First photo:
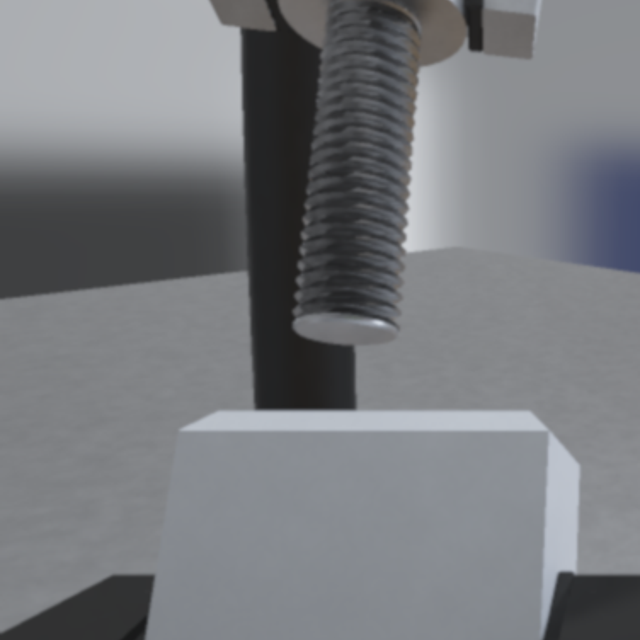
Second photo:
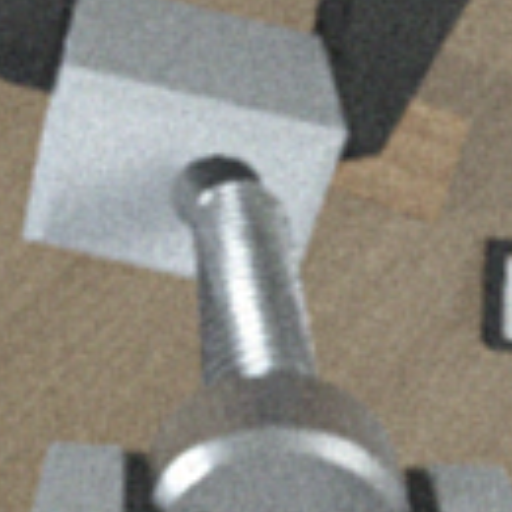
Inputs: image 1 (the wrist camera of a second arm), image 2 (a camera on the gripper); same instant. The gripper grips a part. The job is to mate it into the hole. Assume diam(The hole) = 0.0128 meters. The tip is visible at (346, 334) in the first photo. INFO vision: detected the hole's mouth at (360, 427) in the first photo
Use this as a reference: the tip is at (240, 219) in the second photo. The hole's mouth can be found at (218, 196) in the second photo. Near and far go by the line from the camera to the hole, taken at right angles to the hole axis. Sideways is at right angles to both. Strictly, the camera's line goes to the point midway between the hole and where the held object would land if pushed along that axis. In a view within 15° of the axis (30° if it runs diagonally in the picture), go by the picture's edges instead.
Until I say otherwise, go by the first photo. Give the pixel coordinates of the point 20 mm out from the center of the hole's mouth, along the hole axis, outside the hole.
(377, 266)
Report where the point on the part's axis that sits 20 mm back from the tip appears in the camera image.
(361, 175)
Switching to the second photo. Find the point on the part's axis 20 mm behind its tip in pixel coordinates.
(252, 322)
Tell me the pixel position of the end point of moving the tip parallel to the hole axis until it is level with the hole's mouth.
(236, 175)
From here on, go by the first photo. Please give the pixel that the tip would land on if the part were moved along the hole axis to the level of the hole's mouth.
(337, 421)
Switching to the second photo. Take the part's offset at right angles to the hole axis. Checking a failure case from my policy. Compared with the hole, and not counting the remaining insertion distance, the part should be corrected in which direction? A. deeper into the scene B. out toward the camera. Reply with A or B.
A
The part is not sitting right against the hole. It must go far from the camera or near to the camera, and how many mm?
Far from the camera, by 3 mm.
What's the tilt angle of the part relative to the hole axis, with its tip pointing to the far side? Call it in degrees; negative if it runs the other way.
1
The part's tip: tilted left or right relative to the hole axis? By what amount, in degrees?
1° left
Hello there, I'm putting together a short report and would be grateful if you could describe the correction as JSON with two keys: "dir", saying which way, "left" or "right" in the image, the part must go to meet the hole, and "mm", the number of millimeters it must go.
{"dir": "left", "mm": 3}
